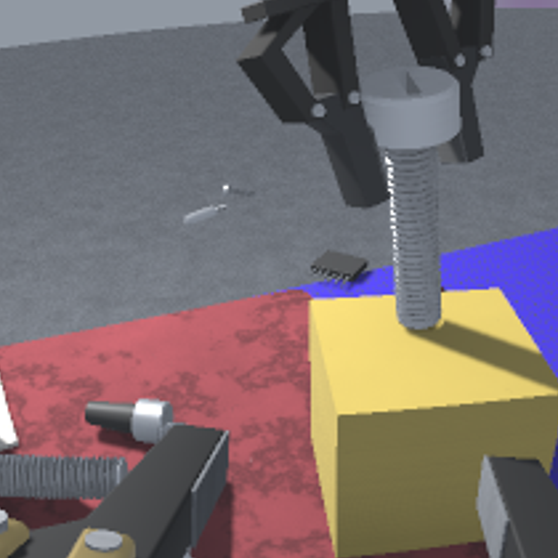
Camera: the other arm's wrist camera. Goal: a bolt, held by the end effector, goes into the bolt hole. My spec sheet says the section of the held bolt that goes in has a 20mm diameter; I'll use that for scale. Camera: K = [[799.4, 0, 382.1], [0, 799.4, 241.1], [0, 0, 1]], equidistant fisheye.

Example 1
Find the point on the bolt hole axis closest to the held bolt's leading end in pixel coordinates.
(421, 310)
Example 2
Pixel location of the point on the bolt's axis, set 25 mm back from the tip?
(416, 267)
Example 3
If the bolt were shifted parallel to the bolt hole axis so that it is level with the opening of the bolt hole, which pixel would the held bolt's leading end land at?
(418, 324)
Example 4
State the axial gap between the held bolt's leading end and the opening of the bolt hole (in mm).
4.3
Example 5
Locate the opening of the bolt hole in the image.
(420, 318)
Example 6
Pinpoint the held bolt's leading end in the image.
(419, 315)
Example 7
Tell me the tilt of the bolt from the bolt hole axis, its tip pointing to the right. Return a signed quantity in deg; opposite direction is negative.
5.6
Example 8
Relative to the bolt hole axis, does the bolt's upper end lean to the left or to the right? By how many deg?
5.6 degrees left
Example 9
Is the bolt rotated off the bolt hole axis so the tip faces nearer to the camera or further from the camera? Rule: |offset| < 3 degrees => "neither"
Further
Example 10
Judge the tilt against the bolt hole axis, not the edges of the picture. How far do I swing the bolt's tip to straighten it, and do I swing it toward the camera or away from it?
7.0°, toward the camera
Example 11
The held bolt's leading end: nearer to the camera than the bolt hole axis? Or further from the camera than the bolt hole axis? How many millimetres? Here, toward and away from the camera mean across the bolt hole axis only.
Unclear from this view: somewhere between 8.0 mm nearer and 2.0 mm further. I'd look again from closer, or from another side.
